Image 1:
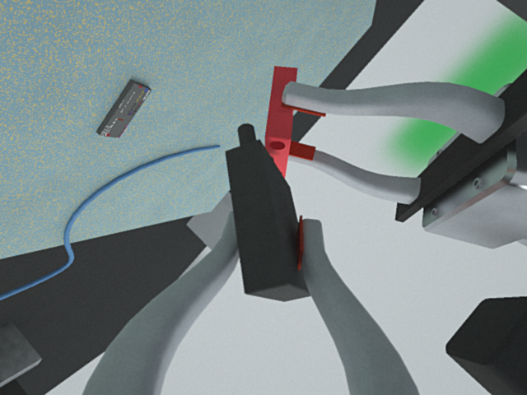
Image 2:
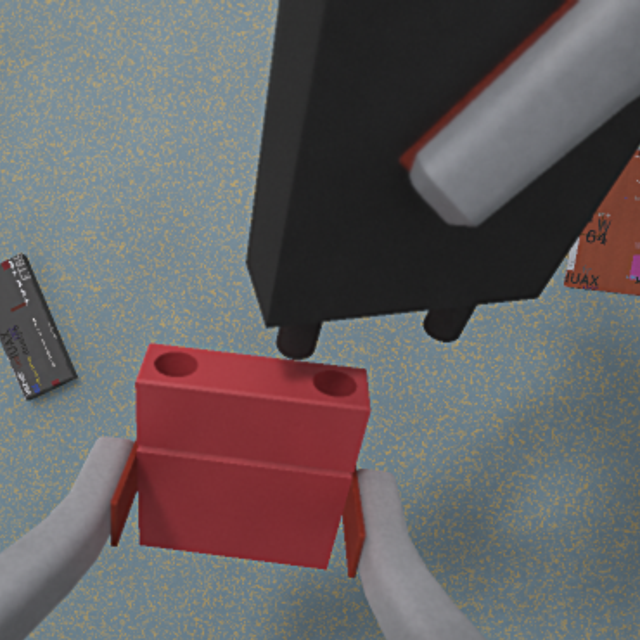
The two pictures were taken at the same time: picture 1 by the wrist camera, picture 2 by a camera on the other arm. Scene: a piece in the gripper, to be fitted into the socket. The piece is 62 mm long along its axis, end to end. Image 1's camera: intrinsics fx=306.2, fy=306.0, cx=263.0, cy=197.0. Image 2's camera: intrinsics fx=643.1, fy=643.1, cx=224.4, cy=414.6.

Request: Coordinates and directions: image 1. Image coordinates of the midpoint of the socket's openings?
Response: (276, 160)
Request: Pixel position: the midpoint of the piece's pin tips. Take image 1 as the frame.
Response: (256, 144)
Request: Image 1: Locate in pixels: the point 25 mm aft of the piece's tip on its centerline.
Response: (267, 197)
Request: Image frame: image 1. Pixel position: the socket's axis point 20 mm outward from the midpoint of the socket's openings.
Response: (271, 198)
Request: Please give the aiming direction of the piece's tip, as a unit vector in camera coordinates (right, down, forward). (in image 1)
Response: [-0.17, -0.89, 0.42]
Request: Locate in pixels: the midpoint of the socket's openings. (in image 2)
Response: (255, 373)
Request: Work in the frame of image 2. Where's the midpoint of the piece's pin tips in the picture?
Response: (369, 338)
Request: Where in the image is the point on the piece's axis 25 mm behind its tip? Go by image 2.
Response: (416, 218)
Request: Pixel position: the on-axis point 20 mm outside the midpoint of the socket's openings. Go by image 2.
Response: (268, 261)
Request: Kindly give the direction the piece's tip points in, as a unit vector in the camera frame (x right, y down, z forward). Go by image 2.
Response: [-0.07, 0.56, 0.83]
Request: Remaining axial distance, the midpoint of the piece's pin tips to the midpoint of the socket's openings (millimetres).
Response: 4.0 mm
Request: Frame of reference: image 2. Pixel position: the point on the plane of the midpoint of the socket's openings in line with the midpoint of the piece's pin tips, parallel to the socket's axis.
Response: (364, 357)
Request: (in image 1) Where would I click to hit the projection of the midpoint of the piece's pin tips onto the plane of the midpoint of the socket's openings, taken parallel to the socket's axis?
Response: (258, 136)
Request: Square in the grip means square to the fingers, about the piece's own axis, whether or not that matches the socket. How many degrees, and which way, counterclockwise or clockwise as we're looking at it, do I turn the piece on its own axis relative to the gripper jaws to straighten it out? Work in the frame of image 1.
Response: 19.1 degrees clockwise
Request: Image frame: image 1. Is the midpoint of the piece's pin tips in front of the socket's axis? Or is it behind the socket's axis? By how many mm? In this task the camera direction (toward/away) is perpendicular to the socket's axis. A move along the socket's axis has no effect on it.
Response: 17.9 mm in front
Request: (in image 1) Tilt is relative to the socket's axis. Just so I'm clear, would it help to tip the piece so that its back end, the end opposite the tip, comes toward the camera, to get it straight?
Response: No
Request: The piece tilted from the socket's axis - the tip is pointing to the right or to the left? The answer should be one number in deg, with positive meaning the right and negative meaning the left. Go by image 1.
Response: -16.0
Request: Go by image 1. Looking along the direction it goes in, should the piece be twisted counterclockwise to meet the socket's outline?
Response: No.
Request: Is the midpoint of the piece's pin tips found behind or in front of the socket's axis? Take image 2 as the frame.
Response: behind
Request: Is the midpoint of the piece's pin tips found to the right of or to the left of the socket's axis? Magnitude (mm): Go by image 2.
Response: 17.5 mm right
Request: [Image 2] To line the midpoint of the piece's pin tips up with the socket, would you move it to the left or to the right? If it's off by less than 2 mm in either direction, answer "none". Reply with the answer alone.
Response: left
